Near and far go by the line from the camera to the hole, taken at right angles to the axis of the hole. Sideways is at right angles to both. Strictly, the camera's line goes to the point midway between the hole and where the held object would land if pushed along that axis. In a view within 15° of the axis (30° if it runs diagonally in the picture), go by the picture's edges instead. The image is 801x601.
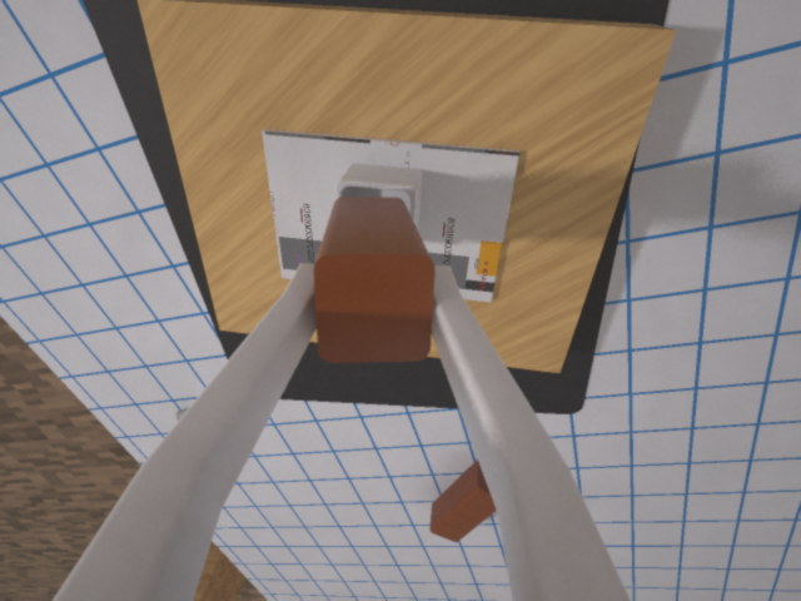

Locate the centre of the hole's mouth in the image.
[375, 221]
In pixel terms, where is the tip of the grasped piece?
[369, 232]
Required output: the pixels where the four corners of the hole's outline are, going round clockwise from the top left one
[341, 186], [410, 192], [407, 254], [343, 247]
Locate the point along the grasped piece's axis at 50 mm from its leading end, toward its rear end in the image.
[371, 264]
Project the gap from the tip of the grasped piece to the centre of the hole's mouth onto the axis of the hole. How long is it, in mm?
14.4 mm
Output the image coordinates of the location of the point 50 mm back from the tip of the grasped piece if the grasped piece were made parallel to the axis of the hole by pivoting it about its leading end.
[344, 290]
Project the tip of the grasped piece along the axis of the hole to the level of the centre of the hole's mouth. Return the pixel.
[375, 219]
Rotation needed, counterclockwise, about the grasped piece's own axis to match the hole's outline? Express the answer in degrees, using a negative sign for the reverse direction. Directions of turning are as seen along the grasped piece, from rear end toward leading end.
-1
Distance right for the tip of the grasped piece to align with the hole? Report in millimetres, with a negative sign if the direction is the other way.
+0.4
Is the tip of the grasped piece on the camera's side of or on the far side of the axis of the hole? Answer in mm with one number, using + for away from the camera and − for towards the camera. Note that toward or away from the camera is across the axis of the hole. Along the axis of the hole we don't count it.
-1.0
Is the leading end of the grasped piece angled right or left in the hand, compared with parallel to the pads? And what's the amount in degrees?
Left, 4 deg
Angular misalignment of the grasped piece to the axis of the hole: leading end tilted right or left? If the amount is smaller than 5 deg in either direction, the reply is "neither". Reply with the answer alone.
Left
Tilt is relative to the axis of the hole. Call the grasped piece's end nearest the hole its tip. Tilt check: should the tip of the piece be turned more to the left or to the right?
right
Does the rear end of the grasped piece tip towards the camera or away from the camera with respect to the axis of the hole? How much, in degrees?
Towards, 17 deg
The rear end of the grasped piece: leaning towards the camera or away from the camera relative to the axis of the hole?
Towards
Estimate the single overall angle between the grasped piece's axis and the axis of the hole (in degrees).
18 deg
